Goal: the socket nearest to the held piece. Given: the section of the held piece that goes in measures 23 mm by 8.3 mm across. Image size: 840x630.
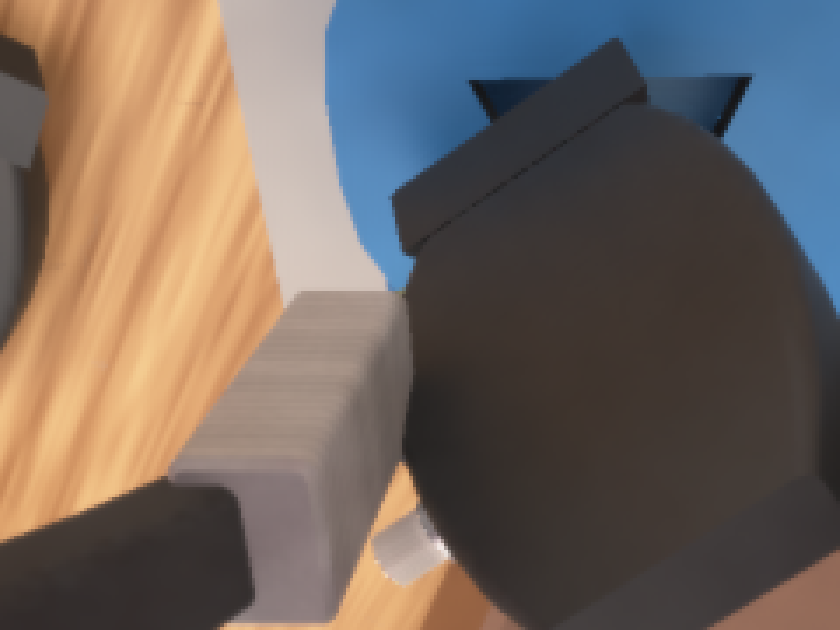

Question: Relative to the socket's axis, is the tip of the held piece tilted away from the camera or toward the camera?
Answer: Toward

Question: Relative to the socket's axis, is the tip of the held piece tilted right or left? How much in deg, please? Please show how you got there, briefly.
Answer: Tip at [529, 150]
50 mm back along its center line: [691, 562]
If it were straight, that would be at [514, 561]
The difference has a component of 178.1 px right
At about 18.43 px/mm, that's 178.1 / 18.43 = 9.7 mm
Its rear end leans asin(9.7 / 50) = 11° that way, so its tip points left
Answer: Left, 11 degrees

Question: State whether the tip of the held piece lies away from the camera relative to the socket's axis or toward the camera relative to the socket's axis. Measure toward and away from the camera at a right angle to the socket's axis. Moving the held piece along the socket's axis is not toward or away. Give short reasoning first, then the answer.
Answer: Tip at [529, 150], socket at [613, 128]
Gap along the axis ≈ 2.1 mm
Pushed straight in, it lands at [529, 139]
Its miss has a component of 11.0 px away from the camera
Scale that way ≈ 10.92 px/mm
Offset = 11.0 / 10.92 = 1.0 mm
Answer: Away

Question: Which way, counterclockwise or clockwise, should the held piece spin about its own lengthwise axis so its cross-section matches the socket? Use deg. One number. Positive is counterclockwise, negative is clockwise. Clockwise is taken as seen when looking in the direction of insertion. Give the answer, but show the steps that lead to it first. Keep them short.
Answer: Across its tip, its midline runs from [430, 218] to [631, 79]
Matched to the socket, that would run from [404, 163] to [648, 137]
So it's rolled about 31° counterclockwise
Answer: -31
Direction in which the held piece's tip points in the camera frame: [-0.27, -0.63, 0.73]
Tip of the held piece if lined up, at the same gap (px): [614, 138]
